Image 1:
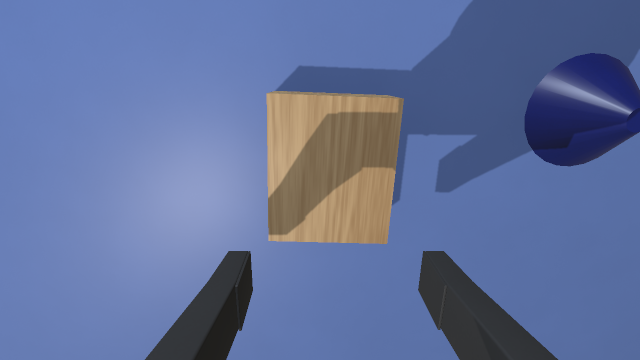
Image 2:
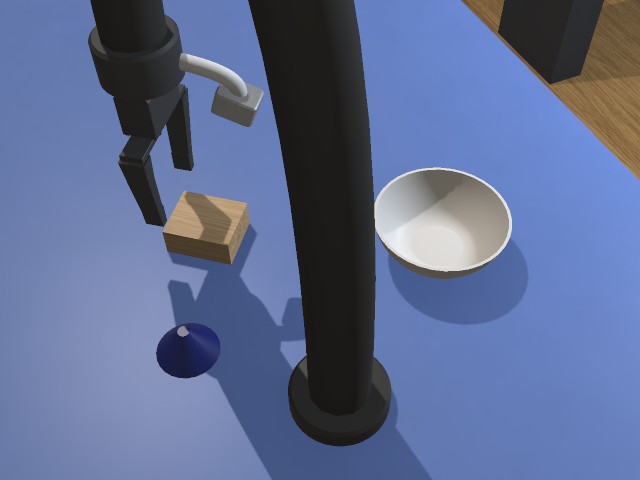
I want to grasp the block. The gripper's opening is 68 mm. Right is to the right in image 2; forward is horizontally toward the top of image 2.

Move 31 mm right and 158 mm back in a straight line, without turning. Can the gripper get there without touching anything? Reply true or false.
true
